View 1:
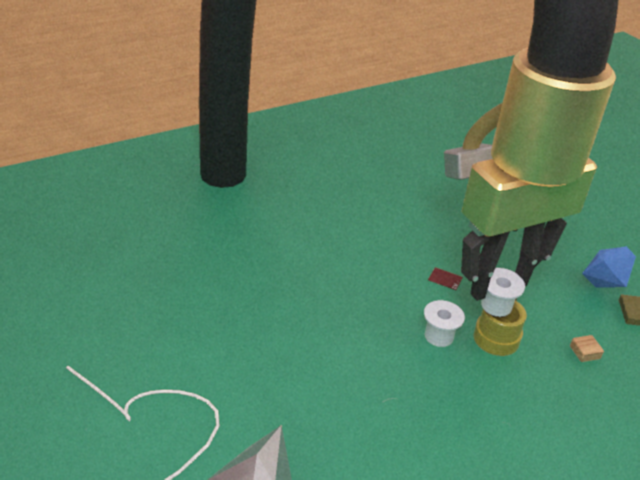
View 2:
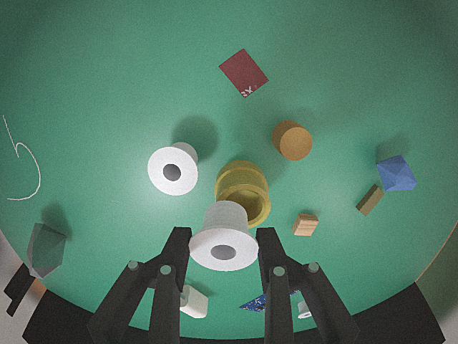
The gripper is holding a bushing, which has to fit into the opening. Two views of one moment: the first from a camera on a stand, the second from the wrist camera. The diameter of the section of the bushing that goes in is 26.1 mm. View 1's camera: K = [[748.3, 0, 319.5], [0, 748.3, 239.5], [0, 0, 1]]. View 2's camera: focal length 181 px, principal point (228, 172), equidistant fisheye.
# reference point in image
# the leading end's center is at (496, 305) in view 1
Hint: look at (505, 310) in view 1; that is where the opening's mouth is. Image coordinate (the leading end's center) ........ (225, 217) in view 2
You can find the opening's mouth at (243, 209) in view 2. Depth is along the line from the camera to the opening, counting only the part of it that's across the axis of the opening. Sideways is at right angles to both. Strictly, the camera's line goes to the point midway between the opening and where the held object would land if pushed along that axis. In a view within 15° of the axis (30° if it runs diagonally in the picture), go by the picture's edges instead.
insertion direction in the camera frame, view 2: [0.01, -0.42, 0.91]
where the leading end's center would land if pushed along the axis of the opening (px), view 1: (494, 313)
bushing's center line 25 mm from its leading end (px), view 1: (503, 284)

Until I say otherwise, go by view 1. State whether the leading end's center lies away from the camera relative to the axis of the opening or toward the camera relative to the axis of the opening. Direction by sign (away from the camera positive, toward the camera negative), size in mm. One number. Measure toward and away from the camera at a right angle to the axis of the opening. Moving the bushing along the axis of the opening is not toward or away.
-7.7

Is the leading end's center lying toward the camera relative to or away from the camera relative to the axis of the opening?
toward
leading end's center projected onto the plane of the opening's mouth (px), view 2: (226, 208)
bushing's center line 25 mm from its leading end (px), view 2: (223, 249)

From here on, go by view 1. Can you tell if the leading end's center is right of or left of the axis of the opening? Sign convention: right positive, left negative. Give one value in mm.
-8.2
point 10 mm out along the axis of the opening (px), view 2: (244, 218)
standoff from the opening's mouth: 9.9 mm
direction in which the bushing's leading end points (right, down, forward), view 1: [-0.06, 0.76, 0.65]
